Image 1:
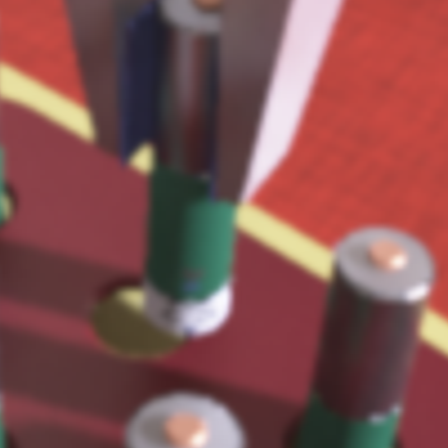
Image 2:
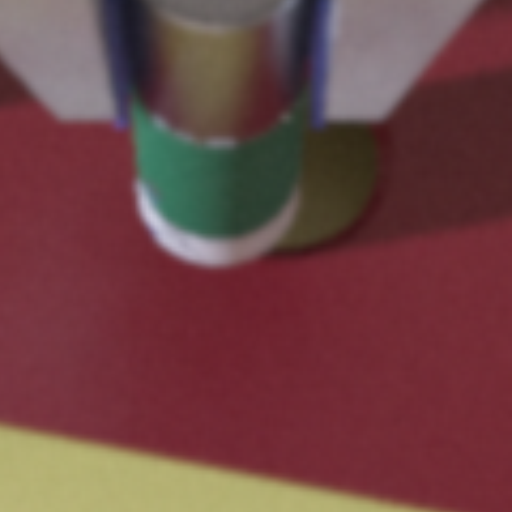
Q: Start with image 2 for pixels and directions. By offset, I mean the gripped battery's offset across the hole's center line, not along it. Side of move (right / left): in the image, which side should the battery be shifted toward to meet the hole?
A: Right
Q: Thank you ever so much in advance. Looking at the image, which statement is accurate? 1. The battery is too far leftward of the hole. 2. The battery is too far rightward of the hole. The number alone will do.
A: 1
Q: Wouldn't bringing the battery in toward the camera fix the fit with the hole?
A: No
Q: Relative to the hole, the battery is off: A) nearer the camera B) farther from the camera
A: A
